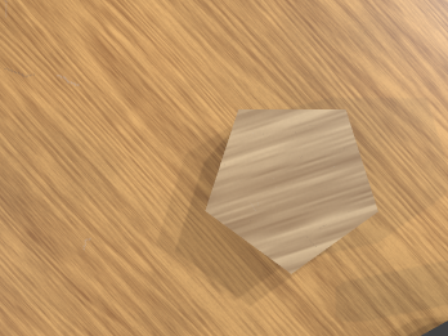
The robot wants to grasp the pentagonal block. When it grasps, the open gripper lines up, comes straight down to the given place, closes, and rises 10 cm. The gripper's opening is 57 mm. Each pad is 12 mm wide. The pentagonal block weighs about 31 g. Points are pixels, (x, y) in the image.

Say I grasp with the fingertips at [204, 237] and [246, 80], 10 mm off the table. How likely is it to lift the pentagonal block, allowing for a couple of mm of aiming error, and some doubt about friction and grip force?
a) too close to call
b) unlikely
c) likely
a
